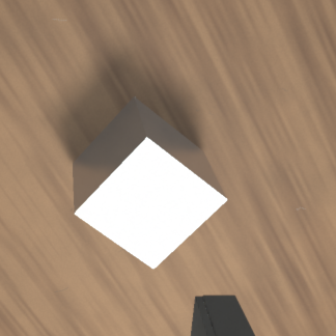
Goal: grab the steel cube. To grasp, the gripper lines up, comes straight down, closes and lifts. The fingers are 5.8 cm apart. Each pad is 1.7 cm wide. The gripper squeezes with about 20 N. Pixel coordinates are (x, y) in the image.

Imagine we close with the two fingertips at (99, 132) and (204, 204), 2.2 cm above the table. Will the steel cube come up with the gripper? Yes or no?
Yes
